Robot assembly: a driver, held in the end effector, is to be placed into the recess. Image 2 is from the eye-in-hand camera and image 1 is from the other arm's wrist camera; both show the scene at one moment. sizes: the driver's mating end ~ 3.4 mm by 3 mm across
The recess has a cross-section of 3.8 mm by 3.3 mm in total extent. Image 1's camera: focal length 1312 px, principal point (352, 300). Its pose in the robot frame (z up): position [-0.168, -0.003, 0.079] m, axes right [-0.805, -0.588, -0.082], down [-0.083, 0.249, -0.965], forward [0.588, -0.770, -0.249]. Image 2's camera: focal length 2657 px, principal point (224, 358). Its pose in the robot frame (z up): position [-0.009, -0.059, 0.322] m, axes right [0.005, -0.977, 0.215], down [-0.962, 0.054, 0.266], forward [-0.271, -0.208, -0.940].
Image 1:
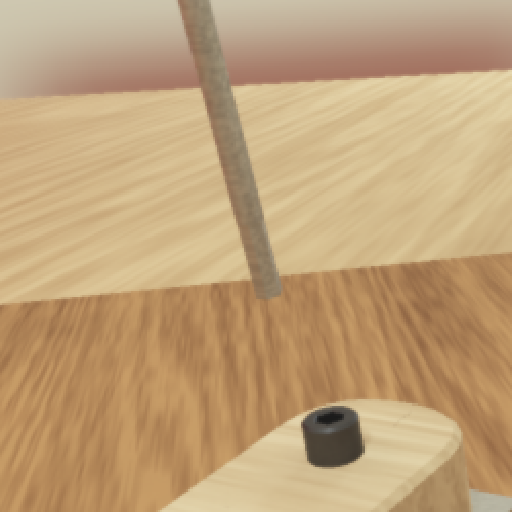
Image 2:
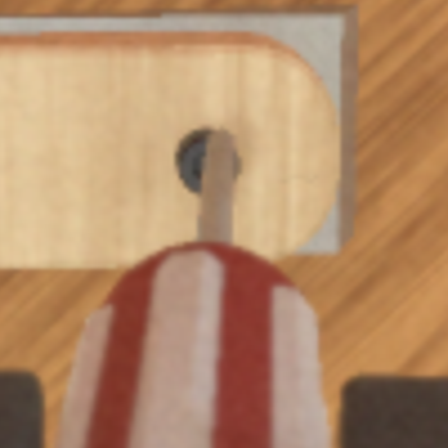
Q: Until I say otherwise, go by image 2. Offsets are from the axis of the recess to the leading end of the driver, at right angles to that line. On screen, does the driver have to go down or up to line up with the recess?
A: Down

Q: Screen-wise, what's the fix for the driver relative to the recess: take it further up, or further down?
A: Take it further down on the screen.

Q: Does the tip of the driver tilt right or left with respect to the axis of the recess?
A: right

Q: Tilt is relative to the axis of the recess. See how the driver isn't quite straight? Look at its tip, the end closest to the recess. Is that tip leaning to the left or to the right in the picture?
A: Right

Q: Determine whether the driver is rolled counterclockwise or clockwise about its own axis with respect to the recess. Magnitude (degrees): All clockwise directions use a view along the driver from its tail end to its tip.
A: 0°

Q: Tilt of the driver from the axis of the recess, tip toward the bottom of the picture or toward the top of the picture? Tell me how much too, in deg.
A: up, 1°

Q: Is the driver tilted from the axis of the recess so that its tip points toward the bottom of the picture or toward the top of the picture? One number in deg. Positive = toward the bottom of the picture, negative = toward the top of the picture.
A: -1
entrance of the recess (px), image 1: (329, 417)
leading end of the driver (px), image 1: (269, 294)
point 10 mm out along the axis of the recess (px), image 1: (316, 342)
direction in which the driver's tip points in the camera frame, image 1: [0.20, 0.88, 0.43]
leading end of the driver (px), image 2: (221, 142)
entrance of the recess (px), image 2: (209, 167)
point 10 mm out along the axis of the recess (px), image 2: (217, 184)
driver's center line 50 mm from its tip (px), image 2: (212, 256)
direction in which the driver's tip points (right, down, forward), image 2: [0.02, -0.29, 0.96]
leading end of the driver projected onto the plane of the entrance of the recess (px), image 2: (208, 116)
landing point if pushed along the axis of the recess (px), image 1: (291, 410)
